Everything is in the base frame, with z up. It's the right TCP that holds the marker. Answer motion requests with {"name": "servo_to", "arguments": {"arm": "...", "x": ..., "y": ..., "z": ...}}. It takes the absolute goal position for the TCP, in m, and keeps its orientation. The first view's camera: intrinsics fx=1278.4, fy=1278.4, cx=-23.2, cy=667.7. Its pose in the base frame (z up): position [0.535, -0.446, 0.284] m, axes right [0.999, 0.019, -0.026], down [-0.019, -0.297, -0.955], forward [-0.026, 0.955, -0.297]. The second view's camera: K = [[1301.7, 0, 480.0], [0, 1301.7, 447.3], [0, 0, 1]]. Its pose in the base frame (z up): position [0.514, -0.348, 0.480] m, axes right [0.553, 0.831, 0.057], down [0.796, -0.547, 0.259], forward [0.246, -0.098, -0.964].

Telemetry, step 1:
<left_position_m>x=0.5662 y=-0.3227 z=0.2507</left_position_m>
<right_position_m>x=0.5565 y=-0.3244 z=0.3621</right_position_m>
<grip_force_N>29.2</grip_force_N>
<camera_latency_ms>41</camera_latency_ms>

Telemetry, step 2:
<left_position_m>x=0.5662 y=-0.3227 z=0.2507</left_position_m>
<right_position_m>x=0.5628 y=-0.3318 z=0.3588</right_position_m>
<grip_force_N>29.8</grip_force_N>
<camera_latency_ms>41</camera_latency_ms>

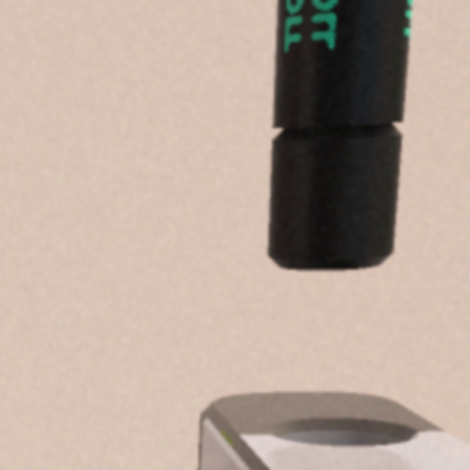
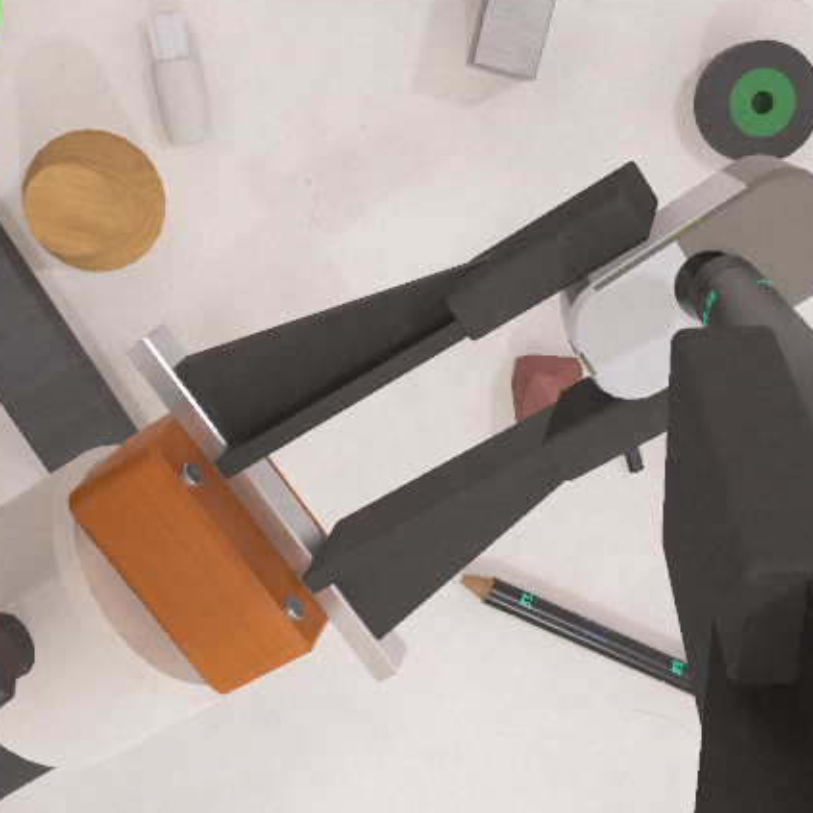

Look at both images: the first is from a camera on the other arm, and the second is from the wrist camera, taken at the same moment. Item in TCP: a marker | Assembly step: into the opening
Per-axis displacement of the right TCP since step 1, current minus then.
x=0.0063 y=-0.0074 z=-0.0033
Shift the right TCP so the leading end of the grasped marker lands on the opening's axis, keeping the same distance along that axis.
{"name": "servo_to", "arguments": {"arm": "right", "x": 0.5650, "y": -0.3327, "z": 0.3587}}
